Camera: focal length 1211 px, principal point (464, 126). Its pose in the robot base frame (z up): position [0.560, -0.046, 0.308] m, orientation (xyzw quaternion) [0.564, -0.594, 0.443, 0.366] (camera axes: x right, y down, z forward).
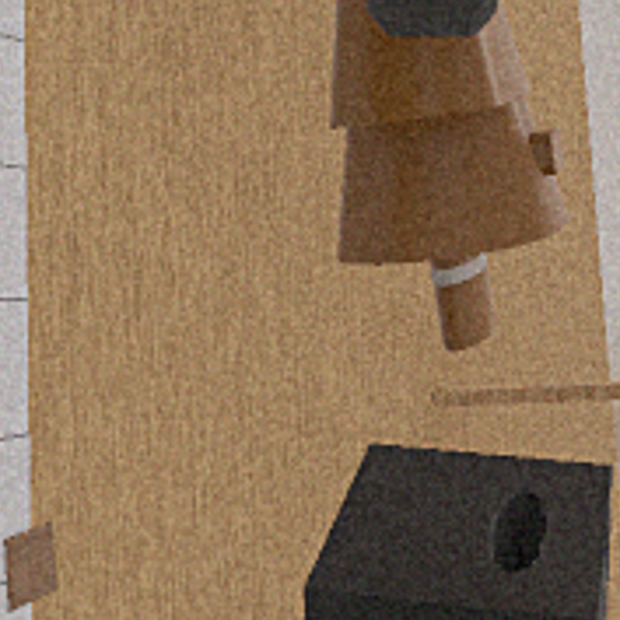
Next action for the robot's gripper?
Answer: Tilt the held part's tail end 8 deg right and 13 deg closer to the camera, pivoting on its tip. Move the held part 4.5 mm right and 1.5 mm closer to the camera. Then push it straight in.

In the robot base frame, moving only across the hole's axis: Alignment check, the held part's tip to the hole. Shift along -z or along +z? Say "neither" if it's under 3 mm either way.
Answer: +z

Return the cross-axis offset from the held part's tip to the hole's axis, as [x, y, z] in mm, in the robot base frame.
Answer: [-1.0, -0.1, 4.6]

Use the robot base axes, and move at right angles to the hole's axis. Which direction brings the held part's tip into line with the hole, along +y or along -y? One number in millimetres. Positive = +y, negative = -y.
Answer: -0.1

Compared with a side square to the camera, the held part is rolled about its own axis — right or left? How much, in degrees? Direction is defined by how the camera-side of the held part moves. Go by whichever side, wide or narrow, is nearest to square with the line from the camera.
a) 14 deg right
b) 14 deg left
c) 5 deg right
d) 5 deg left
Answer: b
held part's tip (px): (469, 334)
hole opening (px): (519, 527)
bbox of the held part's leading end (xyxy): [443, 318, 495, 351]
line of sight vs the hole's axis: 55 deg

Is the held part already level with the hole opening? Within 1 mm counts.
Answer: no
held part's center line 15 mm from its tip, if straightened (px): (469, 168)
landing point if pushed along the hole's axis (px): (469, 517)
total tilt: 15 deg
